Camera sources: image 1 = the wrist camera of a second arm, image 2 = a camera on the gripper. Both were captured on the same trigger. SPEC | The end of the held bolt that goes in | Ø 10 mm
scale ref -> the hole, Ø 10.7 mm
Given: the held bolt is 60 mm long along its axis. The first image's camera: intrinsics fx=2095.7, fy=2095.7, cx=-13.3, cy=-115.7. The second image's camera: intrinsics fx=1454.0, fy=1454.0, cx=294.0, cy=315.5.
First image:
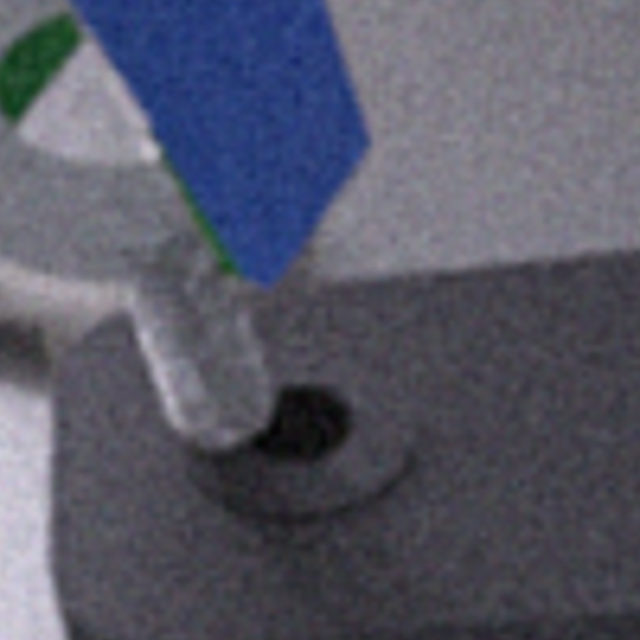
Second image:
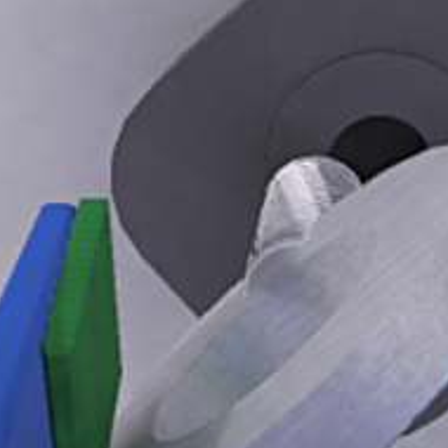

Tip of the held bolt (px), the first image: (223, 409)
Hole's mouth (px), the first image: (297, 422)
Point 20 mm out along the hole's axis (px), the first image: (273, 259)
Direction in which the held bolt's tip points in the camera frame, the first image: [0.30, 0.81, 0.50]
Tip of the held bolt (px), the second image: (316, 203)
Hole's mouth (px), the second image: (379, 169)
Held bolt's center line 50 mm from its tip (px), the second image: (281, 418)
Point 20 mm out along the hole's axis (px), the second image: (392, 206)
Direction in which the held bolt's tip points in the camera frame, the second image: [0.06, -0.36, 0.93]
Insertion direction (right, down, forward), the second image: [0.00, -0.26, 0.97]
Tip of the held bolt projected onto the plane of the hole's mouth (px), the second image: (316, 201)
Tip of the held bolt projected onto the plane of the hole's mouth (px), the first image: (224, 417)

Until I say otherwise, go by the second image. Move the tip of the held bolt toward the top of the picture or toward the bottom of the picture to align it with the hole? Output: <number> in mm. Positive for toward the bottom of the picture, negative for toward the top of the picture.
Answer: -3.2

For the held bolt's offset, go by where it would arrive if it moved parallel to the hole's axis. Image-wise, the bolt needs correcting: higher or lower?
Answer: Higher

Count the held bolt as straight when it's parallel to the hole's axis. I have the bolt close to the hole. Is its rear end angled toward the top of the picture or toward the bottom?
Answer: Bottom

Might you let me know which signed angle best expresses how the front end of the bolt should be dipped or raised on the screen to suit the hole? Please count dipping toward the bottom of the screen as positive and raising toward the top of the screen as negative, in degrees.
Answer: +6°

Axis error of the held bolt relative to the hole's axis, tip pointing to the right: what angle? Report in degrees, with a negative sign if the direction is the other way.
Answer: 4

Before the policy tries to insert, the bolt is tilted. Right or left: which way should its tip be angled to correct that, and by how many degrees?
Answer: Left, 4 degrees

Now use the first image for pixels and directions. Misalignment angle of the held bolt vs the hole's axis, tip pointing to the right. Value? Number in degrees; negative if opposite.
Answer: 7

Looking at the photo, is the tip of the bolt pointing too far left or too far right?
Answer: It's pointing too far right.

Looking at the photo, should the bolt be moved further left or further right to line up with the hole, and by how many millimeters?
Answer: Further right, 6.7 mm
